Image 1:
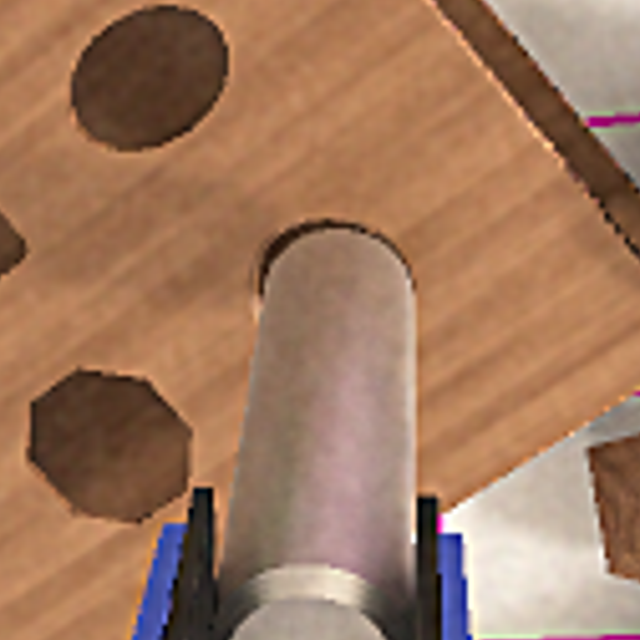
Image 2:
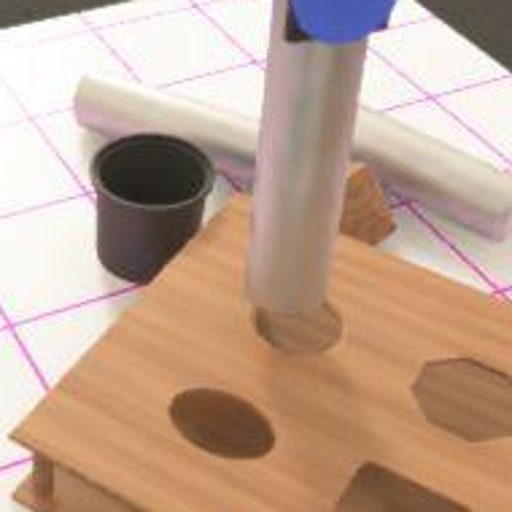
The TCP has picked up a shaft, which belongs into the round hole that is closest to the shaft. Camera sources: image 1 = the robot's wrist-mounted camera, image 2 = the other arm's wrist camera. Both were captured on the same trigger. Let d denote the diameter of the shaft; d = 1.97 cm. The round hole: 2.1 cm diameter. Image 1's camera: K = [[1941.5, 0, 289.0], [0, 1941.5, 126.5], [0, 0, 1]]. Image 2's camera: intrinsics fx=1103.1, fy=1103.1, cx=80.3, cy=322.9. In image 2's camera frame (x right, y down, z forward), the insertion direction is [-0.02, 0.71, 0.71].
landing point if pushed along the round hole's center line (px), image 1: [346, 266]
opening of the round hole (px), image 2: [299, 321]
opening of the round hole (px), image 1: [330, 291]
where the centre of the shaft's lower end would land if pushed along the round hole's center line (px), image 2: [280, 318]

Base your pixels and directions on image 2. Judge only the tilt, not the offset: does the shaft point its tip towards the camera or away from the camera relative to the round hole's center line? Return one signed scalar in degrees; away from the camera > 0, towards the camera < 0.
-5
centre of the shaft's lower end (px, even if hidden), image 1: [338, 290]
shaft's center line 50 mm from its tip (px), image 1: [323, 489]

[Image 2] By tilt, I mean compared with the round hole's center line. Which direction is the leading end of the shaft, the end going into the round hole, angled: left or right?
right
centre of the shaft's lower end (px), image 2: [284, 295]
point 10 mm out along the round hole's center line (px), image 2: [305, 291]
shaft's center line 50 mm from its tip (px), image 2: [309, 105]
